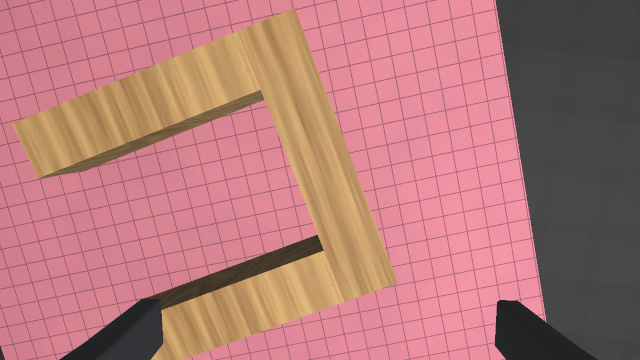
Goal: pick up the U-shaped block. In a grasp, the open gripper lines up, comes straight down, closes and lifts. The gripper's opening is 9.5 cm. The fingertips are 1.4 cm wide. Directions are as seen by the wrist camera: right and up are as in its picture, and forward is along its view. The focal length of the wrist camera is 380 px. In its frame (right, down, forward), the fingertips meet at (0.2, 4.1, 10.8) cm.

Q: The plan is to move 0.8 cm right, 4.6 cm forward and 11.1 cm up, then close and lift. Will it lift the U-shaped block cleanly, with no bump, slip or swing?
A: No.

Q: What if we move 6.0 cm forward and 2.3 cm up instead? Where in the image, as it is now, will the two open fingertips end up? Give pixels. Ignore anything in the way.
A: (218, 221) and (432, 221)

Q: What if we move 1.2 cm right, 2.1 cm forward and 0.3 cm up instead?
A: (224, 291) and (503, 292)
